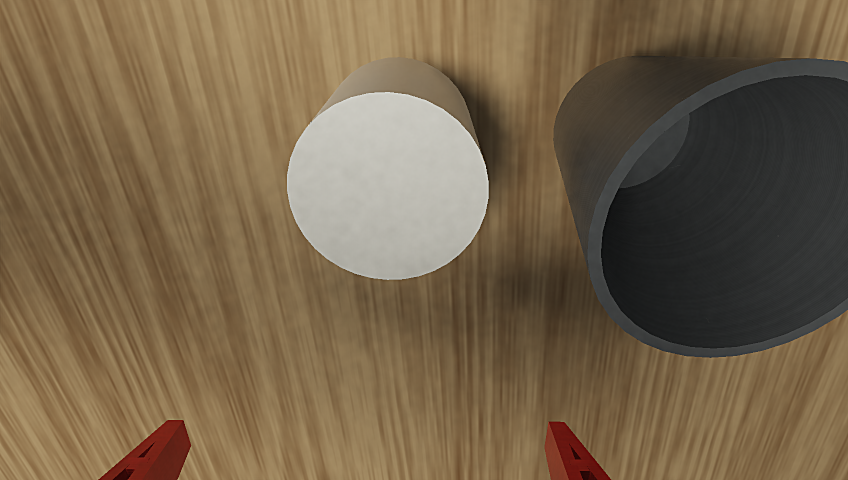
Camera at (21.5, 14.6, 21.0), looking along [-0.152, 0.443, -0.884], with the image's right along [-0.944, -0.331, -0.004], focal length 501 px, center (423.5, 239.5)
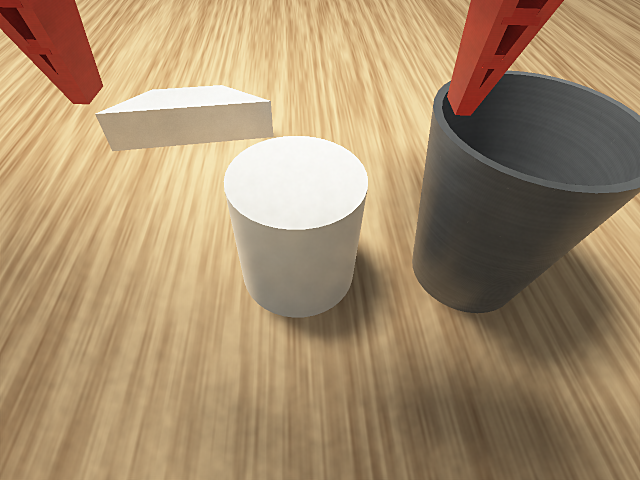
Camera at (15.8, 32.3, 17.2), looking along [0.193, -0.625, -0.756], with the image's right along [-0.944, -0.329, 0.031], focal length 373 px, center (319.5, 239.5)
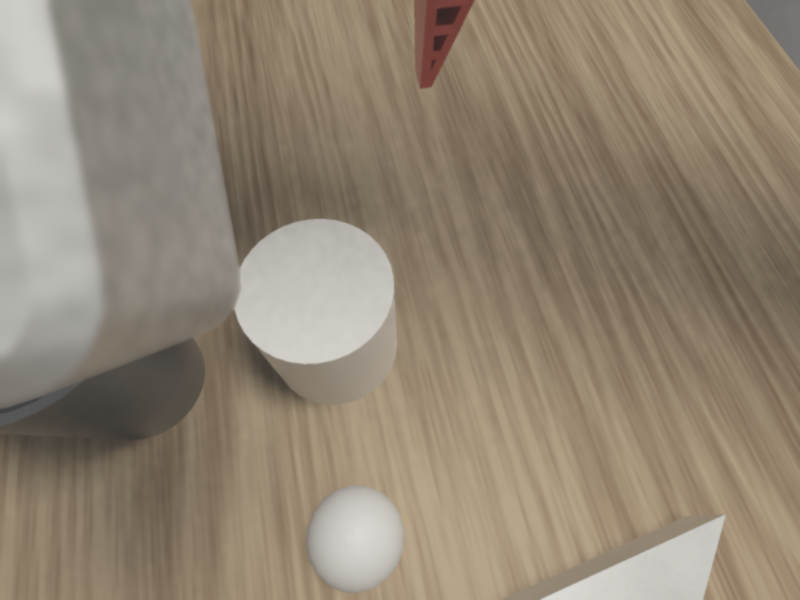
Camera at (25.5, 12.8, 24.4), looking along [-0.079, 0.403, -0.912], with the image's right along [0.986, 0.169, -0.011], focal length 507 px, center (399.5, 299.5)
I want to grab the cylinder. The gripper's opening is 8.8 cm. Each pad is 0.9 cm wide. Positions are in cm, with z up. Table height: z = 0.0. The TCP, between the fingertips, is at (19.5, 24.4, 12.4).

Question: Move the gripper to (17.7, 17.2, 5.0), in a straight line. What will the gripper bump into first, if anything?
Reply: The cup

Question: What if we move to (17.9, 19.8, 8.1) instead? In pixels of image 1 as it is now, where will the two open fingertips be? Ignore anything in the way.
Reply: (329, 217) and (638, 218)
